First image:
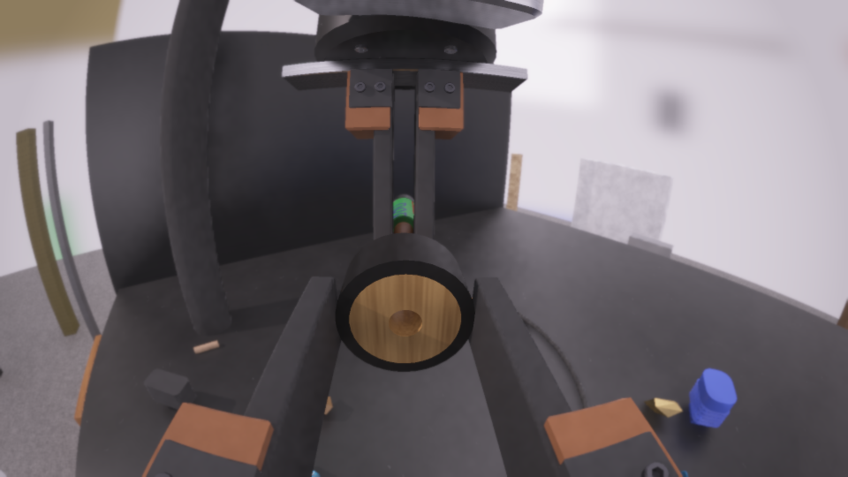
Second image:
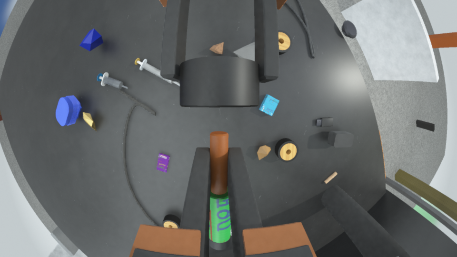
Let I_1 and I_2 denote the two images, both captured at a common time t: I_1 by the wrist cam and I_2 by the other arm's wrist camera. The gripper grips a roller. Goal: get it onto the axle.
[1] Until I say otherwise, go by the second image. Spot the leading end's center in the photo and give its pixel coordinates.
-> (219,105)
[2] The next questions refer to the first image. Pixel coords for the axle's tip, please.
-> (403,260)
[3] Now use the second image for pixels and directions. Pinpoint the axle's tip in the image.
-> (219,132)
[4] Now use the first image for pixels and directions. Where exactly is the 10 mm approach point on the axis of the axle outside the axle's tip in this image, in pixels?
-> (404,272)
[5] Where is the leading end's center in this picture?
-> (403,287)
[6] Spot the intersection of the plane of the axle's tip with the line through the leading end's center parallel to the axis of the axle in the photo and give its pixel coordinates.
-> (403,269)
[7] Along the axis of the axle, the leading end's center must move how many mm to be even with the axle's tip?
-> 14 mm
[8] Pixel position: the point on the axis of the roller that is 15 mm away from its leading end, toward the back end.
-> (404,312)
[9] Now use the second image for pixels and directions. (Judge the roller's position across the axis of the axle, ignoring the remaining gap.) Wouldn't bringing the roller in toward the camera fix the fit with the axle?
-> Yes
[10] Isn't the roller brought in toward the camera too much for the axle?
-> No
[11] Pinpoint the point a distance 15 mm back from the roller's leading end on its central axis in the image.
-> (219,77)
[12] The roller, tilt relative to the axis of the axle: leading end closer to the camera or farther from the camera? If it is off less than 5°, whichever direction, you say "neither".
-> neither
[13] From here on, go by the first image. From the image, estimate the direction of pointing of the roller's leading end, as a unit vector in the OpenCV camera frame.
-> [-0.08, -0.37, 0.93]
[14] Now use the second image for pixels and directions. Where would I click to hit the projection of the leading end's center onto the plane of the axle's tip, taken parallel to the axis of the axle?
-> (219,131)
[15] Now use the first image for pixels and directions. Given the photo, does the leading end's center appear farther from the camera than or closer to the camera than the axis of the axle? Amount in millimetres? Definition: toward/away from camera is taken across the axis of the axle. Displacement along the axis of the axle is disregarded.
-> 4 mm farther
